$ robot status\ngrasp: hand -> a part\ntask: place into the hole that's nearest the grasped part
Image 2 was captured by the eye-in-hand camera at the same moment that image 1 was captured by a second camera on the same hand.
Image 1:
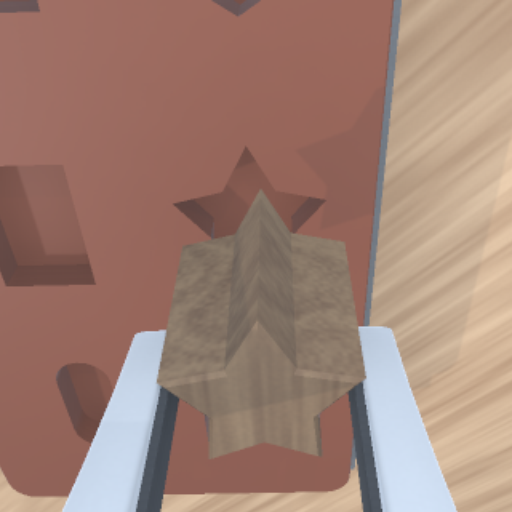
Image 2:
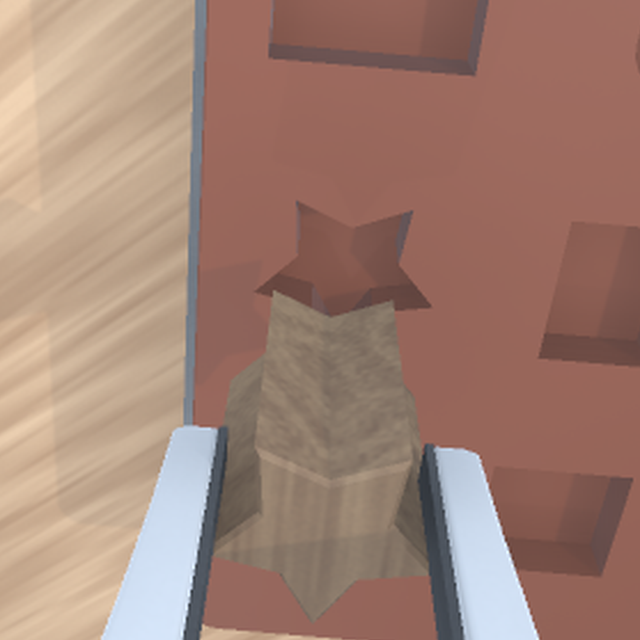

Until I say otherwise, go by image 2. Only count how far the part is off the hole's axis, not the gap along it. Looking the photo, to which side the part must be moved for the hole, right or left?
Right
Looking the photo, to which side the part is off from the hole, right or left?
Left
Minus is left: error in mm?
-3.3 mm
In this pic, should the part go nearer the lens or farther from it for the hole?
Nearer
